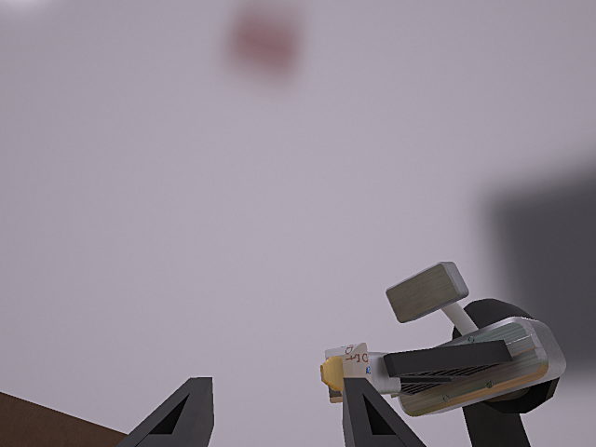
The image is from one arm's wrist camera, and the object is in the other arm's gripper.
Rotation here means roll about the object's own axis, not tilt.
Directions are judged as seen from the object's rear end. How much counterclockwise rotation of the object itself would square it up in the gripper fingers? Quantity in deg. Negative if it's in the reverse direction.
-11

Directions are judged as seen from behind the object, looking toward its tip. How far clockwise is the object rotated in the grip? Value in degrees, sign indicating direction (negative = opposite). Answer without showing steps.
-11

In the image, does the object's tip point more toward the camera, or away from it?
Toward
